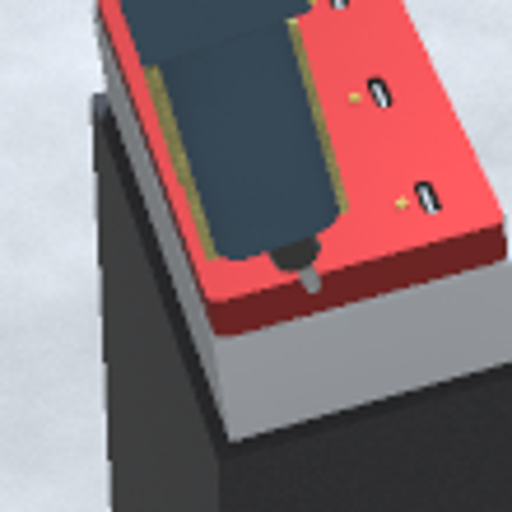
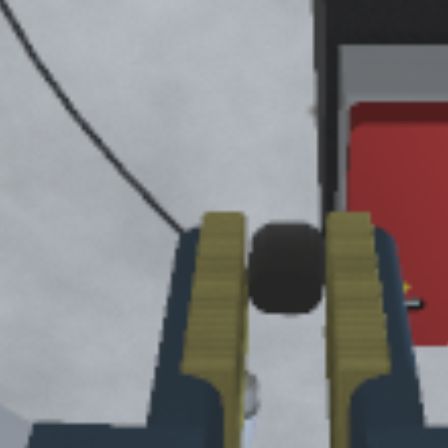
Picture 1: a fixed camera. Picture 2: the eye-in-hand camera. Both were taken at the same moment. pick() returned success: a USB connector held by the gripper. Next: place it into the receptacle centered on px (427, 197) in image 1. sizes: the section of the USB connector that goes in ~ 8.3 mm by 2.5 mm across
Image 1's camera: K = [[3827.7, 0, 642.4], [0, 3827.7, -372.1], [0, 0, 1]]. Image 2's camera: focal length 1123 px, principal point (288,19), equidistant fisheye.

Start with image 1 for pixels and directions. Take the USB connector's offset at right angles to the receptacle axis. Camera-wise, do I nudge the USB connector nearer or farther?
farther
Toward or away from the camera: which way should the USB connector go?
Away from the camera
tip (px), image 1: (309,276)
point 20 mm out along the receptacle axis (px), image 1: (415,103)
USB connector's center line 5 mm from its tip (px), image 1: (298,255)
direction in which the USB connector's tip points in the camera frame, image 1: [0.29, 0.75, 0.59]
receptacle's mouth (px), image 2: (402,304)
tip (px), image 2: (288,228)
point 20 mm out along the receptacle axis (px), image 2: (411,376)
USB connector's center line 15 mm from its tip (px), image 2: (287,263)
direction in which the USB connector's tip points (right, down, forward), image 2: [0.02, -0.18, 0.98]
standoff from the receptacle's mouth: 9 mm
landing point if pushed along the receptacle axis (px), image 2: (288,198)
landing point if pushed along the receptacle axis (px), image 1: (316,320)
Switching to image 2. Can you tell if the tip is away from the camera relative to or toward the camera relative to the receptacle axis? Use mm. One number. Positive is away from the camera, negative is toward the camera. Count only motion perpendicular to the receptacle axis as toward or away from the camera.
-26
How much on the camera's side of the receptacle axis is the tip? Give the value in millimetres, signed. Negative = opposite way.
26
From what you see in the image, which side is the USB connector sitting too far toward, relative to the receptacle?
The left
